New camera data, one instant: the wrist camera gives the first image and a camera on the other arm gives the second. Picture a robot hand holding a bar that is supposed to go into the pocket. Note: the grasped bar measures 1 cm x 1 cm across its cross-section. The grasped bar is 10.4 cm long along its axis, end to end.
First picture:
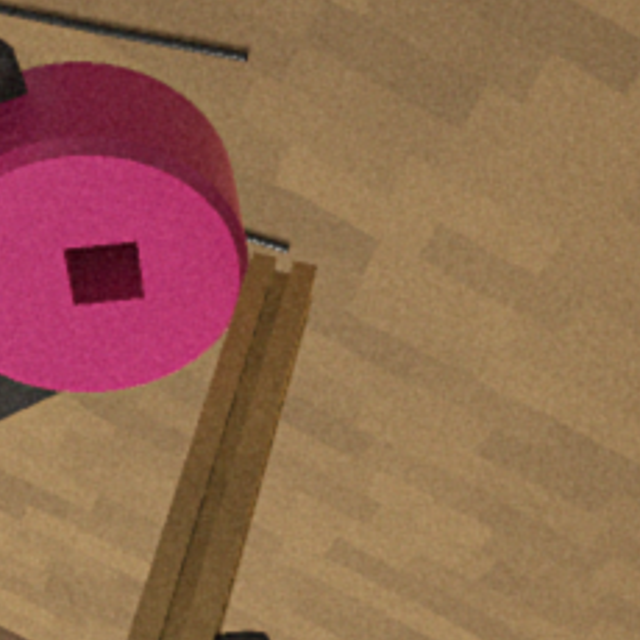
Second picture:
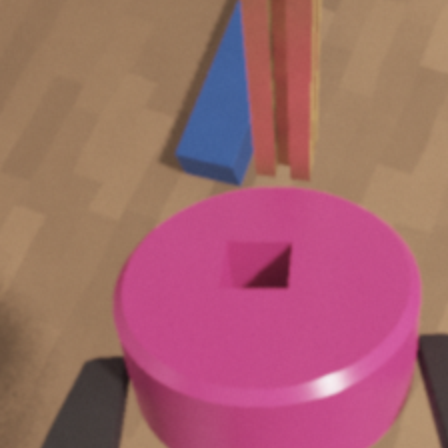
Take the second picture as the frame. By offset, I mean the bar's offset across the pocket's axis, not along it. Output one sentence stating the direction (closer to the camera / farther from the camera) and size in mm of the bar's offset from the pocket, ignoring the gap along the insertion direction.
The bar is 27 mm farther from the camera.

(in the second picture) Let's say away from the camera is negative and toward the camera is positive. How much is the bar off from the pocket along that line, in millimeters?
-27 mm

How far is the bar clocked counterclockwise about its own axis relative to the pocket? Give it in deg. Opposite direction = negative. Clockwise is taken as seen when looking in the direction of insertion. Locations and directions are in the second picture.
-6

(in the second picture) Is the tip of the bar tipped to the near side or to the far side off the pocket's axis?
Far side

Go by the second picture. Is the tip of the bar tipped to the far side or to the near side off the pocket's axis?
Far side

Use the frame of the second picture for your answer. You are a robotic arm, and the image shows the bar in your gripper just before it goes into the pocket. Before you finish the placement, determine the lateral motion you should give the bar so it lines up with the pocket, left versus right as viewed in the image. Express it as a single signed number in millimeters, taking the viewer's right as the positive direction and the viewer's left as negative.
-7 mm

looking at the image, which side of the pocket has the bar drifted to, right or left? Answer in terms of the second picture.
right

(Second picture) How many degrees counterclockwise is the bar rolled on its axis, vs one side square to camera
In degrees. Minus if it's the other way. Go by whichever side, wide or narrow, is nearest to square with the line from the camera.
-10
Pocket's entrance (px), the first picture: (104, 274)
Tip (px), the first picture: (282, 282)
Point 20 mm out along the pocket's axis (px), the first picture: (111, 365)
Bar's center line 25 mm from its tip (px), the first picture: (246, 402)
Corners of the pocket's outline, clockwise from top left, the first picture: (62, 248), (137, 241), (144, 298), (73, 305)
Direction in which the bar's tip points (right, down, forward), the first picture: [0.23, -0.81, 0.54]
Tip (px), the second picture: (286, 155)
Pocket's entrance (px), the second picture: (256, 264)
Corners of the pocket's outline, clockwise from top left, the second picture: (226, 241), (292, 241), (288, 288), (218, 288)
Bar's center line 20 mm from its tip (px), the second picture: (285, 88)
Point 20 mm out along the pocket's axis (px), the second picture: (246, 166)
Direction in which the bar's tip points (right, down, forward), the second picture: [-0.05, 0.44, 0.90]
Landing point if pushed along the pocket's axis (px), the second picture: (287, 165)
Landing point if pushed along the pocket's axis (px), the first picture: (280, 272)

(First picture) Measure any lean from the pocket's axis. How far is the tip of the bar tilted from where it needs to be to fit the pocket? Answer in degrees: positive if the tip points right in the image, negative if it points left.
+20°

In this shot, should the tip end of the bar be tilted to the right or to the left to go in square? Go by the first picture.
It should be tilted to the left.
